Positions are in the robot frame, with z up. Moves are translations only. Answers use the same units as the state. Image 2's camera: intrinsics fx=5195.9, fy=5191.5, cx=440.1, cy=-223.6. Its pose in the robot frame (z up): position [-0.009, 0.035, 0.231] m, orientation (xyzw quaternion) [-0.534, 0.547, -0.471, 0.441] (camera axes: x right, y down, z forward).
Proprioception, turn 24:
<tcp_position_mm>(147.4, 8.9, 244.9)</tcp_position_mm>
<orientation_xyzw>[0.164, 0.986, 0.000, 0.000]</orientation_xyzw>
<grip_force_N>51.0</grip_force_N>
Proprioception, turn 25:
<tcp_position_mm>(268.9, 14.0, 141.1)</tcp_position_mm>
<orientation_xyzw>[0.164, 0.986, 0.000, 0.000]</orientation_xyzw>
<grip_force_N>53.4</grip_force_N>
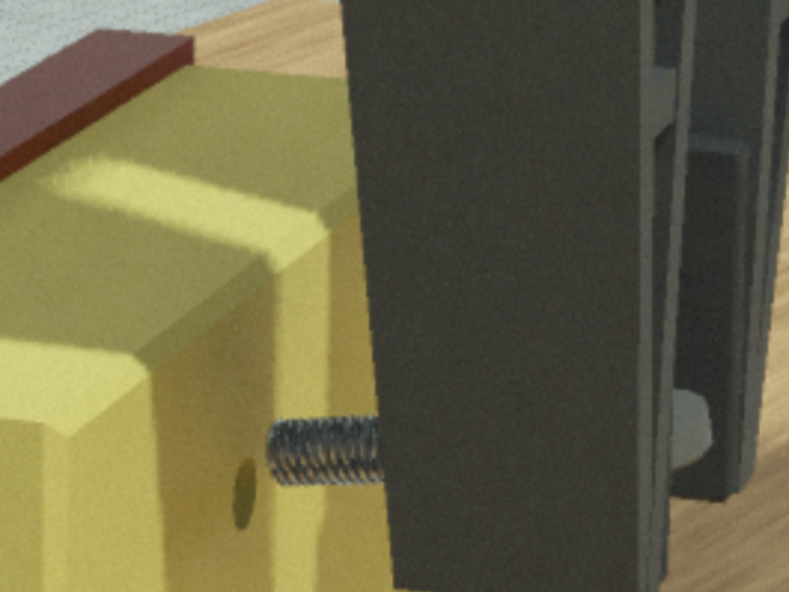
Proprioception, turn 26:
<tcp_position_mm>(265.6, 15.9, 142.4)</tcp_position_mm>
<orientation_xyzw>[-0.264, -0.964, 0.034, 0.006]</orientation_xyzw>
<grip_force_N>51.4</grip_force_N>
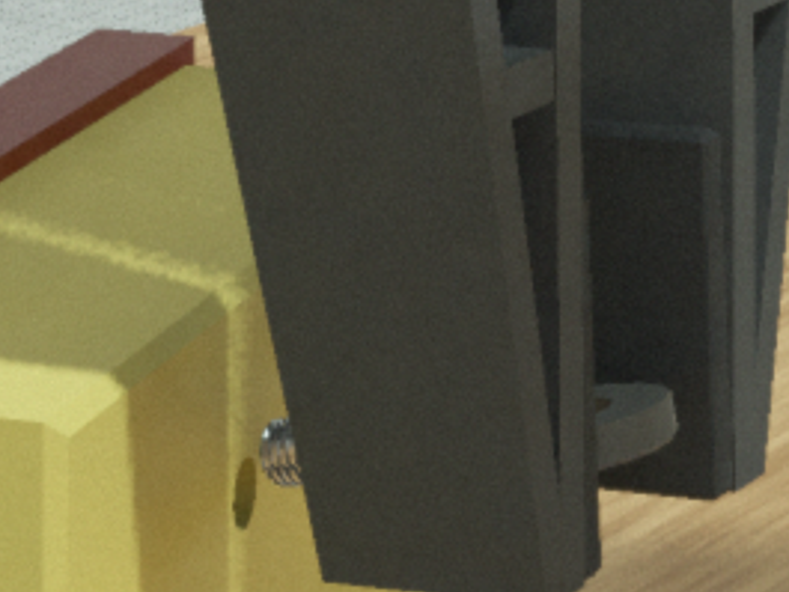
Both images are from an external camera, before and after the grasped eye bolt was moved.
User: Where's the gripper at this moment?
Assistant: (265.6, 15.9, 142.4)
